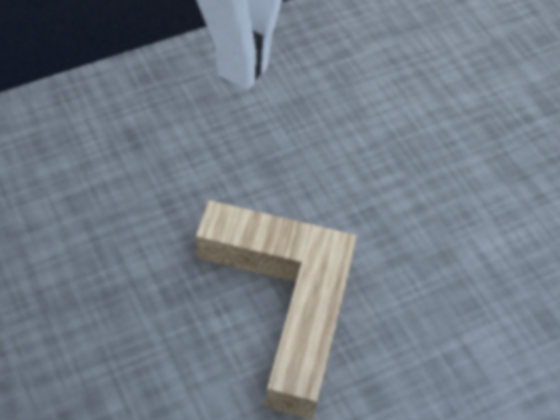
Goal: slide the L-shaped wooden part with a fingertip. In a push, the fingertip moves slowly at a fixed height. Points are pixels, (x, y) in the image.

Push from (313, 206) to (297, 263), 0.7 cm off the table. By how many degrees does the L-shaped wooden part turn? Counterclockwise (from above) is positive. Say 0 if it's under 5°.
0
